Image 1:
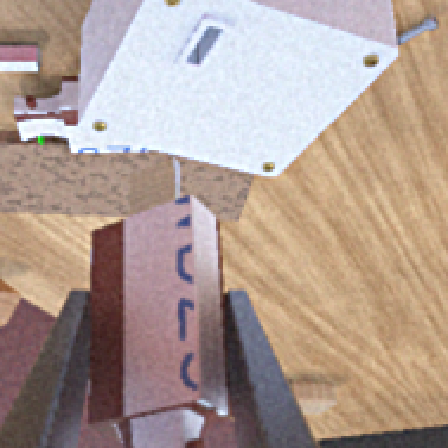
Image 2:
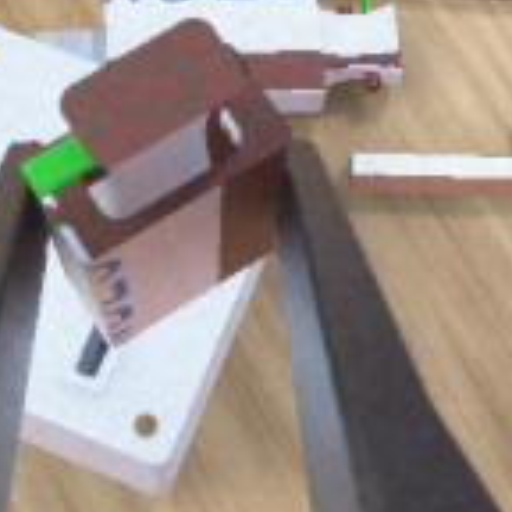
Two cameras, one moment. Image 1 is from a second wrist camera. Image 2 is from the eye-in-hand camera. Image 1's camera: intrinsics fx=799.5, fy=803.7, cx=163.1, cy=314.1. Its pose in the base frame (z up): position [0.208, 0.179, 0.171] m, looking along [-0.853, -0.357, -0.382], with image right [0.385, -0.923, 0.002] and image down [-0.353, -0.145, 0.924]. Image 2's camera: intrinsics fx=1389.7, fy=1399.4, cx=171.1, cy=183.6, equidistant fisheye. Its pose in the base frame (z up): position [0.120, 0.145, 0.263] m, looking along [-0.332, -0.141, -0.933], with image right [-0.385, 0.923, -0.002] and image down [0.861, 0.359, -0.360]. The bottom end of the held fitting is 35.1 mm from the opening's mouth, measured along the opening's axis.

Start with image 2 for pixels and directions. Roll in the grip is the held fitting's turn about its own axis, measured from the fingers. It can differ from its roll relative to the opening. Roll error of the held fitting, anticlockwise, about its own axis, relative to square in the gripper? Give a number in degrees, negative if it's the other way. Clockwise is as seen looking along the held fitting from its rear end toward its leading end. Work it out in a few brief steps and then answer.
Across its leading end, its midline runs from (137, 306) to (205, 265)
Square in the fingers, that would run from (131, 285) to (211, 285)
So it's rolled about 32° anticlockwise
Final answer: +32
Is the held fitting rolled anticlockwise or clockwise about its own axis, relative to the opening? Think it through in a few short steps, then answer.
Across its leading end, its midline runs from (137, 306) to (205, 265)
Matched to the opening, that would run from (155, 322) to (186, 249)
So it's rolled about 36° clockwise
Final answer: Clockwise
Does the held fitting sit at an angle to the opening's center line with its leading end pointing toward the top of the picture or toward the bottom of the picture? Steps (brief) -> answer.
Leading end at (171, 285)
50 mm back along its center line: (160, 175)
If it were straight, that would be at (170, 150)
The difference has a component of 24.6 px toward the bottom of the picture
At about 8.58 px/mm, that's 24.6 / 8.58 = 2.9 mm
Its rear end leans asin(2.9 / 50) = 3° that way, so its leading end points toward the top of the picture
Final answer: Up
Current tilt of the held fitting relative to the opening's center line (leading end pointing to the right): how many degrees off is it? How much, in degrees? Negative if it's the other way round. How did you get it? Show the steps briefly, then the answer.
Leading end at (171, 285)
50 mm back along its center line: (160, 175)
If it were straight, that would be at (170, 150)
The difference has a component of 9.8 px to the left
At about 9.19 px/mm, that's 9.8 / 9.19 = 1.1 mm
Its rear end leans asin(1.1 / 50) = 1° that way, so its leading end points to the right
Final answer: +1
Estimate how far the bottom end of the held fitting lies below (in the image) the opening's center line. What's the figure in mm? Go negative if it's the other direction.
+1.6
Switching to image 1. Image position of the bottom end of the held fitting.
(153, 168)
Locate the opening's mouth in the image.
(203, 47)
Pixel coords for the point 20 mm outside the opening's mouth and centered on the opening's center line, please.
(205, 116)
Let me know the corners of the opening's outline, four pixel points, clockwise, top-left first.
(208, 26), (223, 30), (198, 66), (184, 62)
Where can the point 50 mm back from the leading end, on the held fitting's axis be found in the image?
(158, 379)
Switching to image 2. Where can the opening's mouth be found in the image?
(100, 338)
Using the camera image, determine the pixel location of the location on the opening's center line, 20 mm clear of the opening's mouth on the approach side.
(93, 304)
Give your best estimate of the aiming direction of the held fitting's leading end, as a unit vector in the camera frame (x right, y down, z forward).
[0.02, 0.31, 0.95]
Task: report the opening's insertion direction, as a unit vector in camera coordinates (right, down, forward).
[0.00, 0.36, 0.93]
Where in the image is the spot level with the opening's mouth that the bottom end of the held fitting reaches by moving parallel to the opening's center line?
(171, 347)
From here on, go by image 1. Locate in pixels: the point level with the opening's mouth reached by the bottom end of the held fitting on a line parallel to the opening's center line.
(154, 42)
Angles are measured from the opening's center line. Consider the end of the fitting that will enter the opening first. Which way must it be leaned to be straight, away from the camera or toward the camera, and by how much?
Toward the camera, 3°
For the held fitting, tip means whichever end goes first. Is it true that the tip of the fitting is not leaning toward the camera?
Yes
